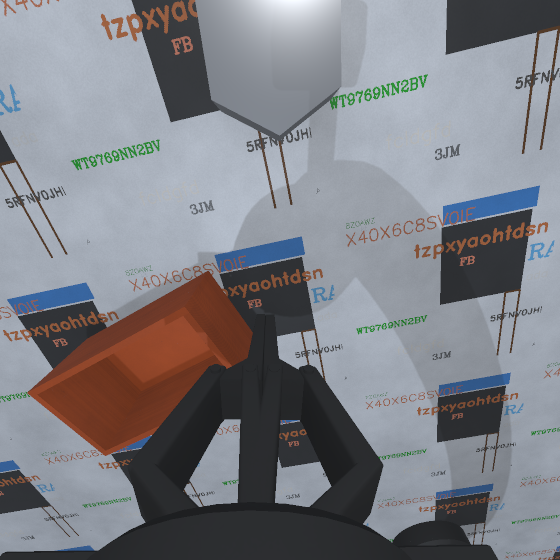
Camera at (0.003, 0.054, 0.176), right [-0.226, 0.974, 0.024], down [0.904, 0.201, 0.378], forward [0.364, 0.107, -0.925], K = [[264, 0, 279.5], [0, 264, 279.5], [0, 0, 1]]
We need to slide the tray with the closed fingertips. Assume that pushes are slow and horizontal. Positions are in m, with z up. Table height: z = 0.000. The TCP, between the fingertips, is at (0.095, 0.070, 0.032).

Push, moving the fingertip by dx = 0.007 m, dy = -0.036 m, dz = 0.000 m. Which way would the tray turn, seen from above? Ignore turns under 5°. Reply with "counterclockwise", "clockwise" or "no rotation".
counterclockwise
